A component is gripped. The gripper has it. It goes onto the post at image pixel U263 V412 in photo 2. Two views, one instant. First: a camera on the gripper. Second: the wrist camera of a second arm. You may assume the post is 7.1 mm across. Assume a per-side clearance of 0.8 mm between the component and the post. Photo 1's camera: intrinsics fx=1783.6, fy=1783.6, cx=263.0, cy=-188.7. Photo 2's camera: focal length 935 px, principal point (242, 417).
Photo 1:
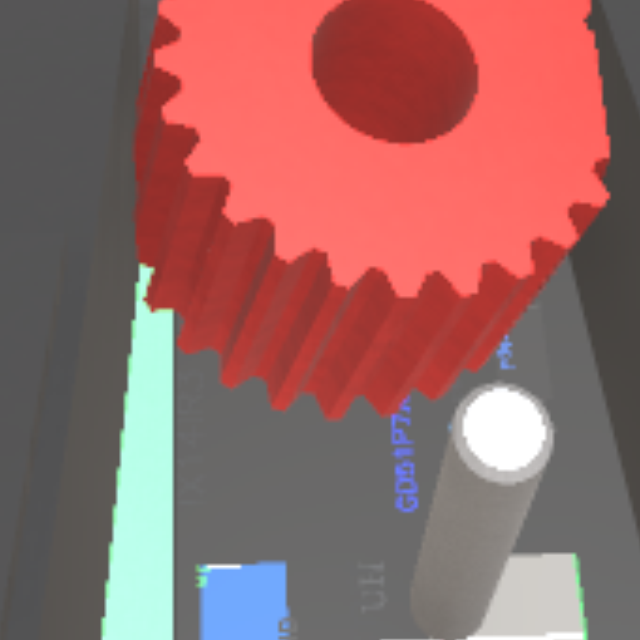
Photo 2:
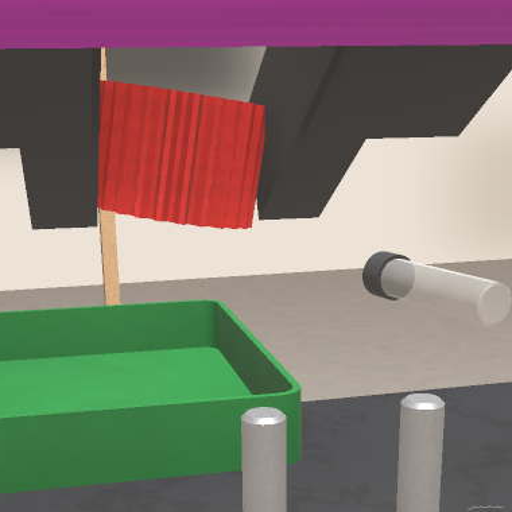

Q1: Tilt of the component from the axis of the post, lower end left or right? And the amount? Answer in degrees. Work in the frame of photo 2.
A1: 10° left
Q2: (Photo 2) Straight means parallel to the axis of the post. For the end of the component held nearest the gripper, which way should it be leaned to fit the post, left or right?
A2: left
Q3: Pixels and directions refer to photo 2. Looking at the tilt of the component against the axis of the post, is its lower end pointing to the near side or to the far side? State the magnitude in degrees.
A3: 2° to the near side
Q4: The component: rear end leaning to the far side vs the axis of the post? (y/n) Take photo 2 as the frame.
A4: yes
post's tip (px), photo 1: (504, 428)
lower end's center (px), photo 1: (328, 208)
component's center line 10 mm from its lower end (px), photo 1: (365, 127)
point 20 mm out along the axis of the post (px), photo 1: (539, 320)
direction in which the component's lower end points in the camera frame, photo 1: [-0.17, 0.60, 0.78]
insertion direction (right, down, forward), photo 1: [0.00, 0.61, 0.80]
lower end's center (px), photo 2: (169, 214)
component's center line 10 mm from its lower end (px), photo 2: (178, 143)
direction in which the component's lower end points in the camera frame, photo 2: [-0.15, 0.95, 0.29]
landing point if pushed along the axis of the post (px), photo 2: (178, 414)
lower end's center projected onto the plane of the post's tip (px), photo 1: (315, 394)
